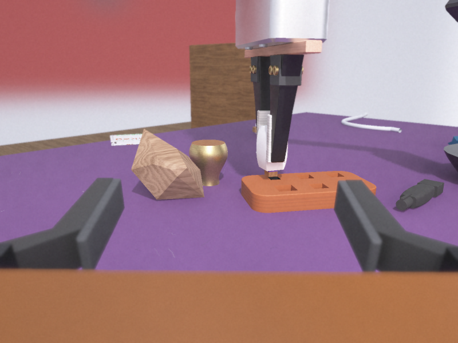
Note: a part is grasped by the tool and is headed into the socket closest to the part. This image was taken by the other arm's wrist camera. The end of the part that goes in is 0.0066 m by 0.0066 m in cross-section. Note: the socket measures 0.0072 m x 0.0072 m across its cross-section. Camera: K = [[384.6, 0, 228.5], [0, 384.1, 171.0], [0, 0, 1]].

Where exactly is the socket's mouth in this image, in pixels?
(274, 178)

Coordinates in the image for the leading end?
(270, 175)

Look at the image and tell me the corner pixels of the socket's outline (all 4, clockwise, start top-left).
(267, 177), (277, 176), (281, 179), (270, 179)

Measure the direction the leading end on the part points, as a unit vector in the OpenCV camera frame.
[0.00, 0.96, 0.26]

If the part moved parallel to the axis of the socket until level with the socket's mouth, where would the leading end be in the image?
(270, 178)

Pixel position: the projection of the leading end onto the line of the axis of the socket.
(274, 175)

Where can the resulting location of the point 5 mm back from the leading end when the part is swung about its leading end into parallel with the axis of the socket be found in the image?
(271, 168)

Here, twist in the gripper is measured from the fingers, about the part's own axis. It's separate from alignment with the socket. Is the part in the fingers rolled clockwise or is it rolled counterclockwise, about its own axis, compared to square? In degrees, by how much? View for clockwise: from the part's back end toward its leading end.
Unclear from this view: probably between 24° clockwise and 24° counterclockwise. I'd look again from closer, or from another side.

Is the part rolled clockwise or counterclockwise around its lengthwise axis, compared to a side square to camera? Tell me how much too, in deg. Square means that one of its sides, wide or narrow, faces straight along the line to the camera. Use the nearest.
Unclear from this view: somewhere between 4° counterclockwise and 52° counterclockwise. A closer look or another angle would help.

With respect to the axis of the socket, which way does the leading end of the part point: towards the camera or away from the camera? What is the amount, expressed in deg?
0°

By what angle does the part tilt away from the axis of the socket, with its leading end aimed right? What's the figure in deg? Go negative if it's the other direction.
0

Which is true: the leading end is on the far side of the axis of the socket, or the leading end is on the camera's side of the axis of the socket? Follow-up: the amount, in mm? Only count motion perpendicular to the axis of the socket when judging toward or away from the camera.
Unclear from this view: somewhere between 10.0 mm to the camera's side and 1.0 mm to the far side. I'd look again from closer, or from another side.

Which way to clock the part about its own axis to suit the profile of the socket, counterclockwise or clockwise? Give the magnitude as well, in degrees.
Unclear from this view: probably between 42° clockwise and 6° counterclockwise. A closer look or another angle would help.

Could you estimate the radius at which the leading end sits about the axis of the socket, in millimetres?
2.5
